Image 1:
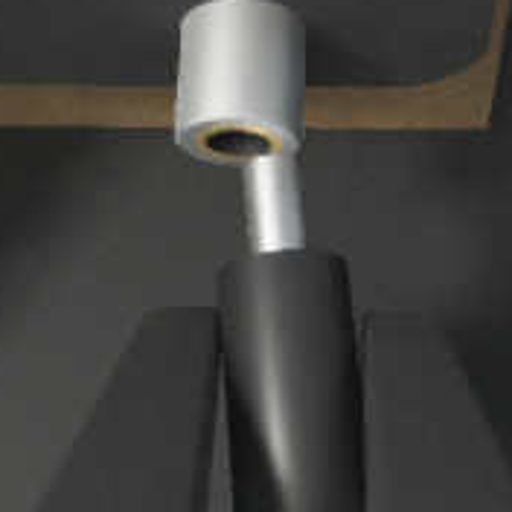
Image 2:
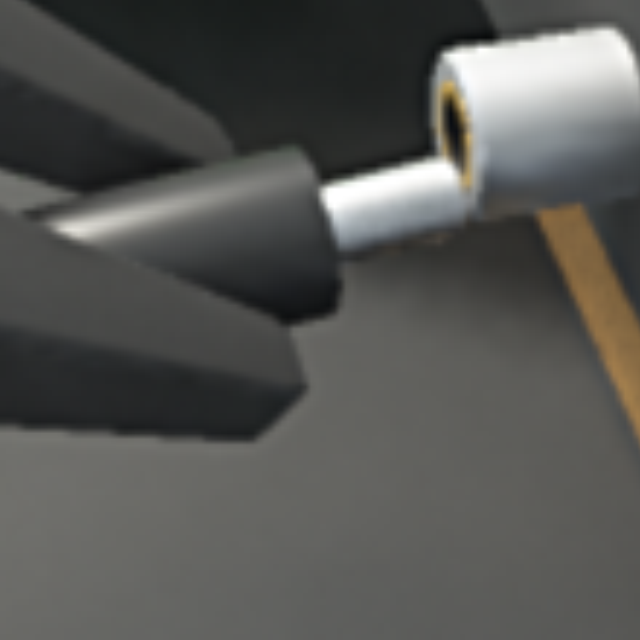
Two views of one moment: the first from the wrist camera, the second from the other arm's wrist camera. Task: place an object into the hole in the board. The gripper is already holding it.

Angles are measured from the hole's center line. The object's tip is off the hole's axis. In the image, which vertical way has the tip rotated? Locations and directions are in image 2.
Up
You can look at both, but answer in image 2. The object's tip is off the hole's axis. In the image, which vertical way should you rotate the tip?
Down
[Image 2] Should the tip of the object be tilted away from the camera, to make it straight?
No
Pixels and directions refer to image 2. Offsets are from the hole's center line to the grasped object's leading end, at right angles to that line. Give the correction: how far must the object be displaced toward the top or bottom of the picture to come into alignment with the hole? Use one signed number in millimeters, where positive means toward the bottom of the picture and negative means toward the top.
-3.9 mm
